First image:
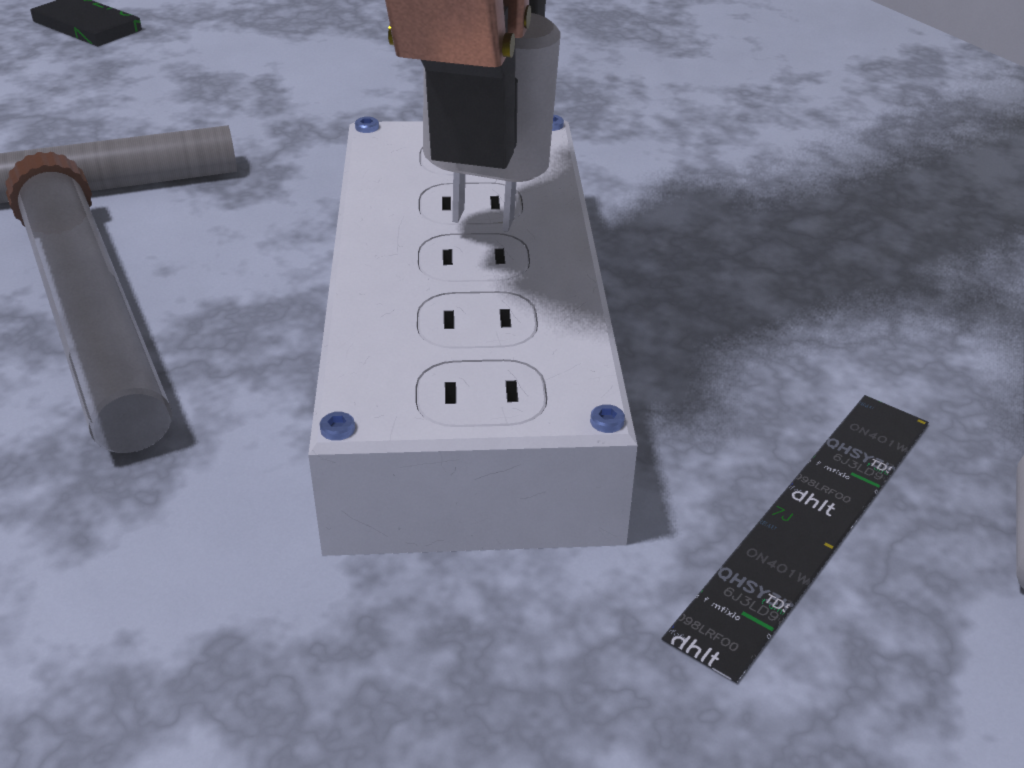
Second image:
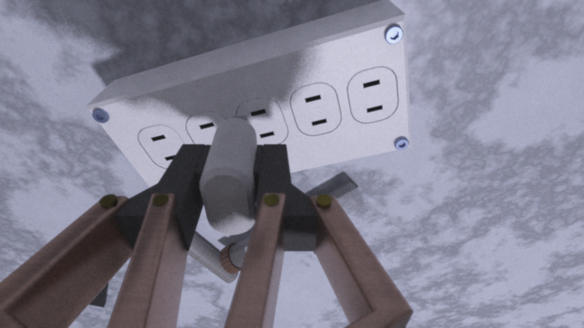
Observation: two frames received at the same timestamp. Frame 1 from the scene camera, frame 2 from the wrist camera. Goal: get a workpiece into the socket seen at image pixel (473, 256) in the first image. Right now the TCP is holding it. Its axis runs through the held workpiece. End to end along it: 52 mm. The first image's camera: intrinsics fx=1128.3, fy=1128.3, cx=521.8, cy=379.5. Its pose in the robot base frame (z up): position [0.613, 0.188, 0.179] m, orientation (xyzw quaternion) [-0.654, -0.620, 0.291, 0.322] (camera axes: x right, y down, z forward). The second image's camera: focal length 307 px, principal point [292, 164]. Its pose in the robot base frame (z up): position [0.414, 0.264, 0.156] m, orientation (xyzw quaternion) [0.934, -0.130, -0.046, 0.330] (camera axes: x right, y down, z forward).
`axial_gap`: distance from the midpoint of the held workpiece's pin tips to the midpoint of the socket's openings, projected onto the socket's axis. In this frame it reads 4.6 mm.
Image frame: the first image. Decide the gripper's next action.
Tilt the workpiece's rear end 2.4 degrees left and 3.4 degrees to the far side, pivoting on its tip. Roll it 15.8 degrees counterclockwise, as seen from its rear end. Shift the workpiece 2.4 mm left and 9.1 mm to the near side. Then guide it straight in.

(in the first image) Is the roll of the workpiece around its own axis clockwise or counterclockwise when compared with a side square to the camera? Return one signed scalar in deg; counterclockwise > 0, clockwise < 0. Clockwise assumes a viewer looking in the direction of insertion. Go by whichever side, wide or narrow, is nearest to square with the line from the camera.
-12.3

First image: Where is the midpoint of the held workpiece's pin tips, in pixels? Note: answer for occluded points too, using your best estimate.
[483, 221]

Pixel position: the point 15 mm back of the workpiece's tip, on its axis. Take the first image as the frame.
[485, 168]

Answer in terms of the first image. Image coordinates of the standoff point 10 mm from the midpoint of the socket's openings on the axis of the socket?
[473, 220]

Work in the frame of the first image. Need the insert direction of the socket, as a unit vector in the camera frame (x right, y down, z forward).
[-0.02, 0.78, 0.62]

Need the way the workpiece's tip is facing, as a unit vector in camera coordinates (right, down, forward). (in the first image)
[-0.06, 0.74, 0.67]

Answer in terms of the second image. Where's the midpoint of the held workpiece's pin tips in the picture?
[241, 129]

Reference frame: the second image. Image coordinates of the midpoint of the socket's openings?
[262, 124]

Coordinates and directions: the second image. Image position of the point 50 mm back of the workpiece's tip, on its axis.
[228, 203]

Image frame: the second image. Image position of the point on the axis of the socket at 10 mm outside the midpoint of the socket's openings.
[261, 135]

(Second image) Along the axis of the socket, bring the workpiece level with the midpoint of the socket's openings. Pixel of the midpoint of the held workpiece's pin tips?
[242, 123]

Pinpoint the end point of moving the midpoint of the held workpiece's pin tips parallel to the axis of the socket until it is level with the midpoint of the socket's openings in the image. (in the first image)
[483, 236]
